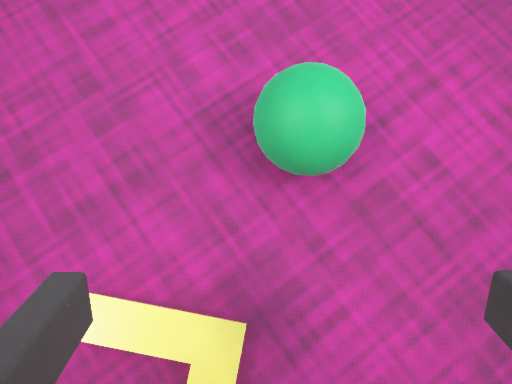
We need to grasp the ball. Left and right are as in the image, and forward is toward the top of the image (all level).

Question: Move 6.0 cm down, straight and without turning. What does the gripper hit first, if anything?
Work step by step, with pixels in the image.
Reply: Path of the gripper's tip: [289, 296] to [276, 302]
Height above the table: 6.7 cm to 0.8 cm
After 5.4 cm, a finger hits the Z-shaped block at [140, 318].
Answer: The Z-shaped block

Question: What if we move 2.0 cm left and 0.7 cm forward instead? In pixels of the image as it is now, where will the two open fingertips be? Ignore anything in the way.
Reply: [18, 270] and [409, 269]

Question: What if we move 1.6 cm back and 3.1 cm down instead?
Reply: [121, 351] and [442, 349]
